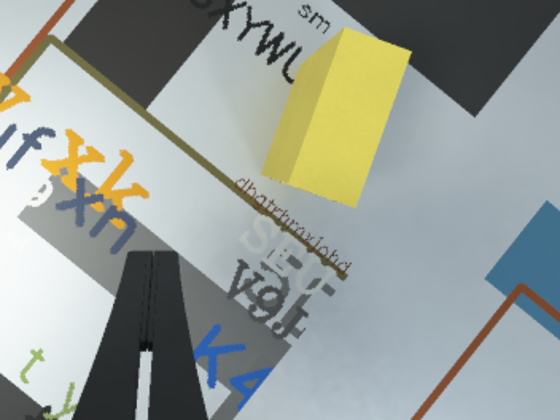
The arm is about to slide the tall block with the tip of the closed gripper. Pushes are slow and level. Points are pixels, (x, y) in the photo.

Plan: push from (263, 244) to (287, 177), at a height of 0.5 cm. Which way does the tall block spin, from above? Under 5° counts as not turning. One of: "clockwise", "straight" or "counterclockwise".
straight
